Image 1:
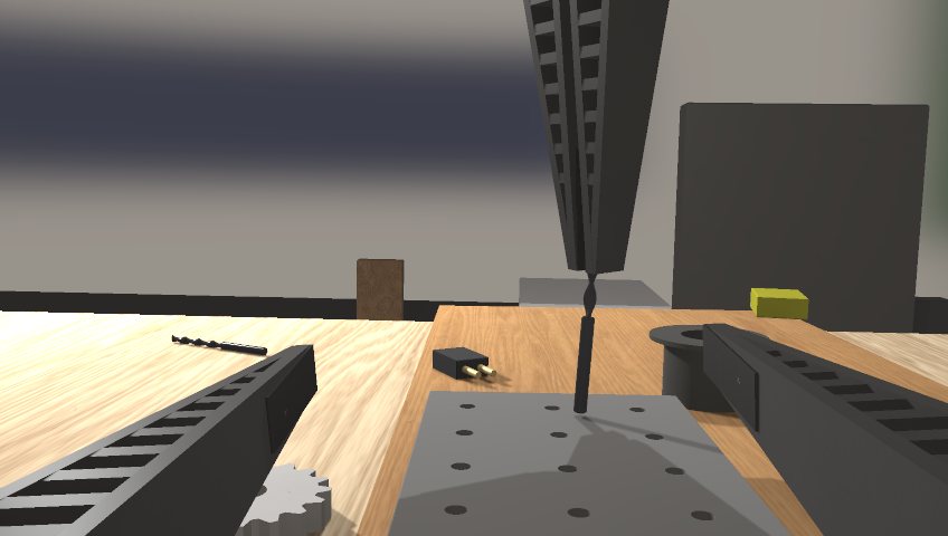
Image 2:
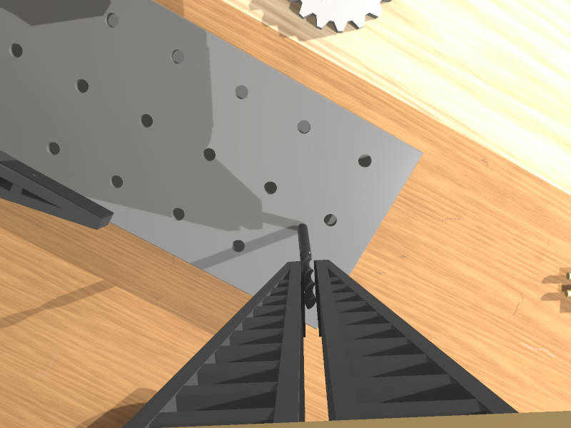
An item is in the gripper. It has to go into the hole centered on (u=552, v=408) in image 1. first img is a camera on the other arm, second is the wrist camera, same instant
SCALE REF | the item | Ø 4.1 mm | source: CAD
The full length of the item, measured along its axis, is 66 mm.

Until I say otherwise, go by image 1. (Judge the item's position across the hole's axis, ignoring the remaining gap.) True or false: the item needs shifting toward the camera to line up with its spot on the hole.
False

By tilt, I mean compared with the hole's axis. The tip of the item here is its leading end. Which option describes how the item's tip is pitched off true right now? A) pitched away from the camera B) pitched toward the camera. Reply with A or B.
B

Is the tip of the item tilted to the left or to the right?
The tip is tilted to the left.

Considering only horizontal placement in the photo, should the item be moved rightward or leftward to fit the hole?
It should be moved leftward.
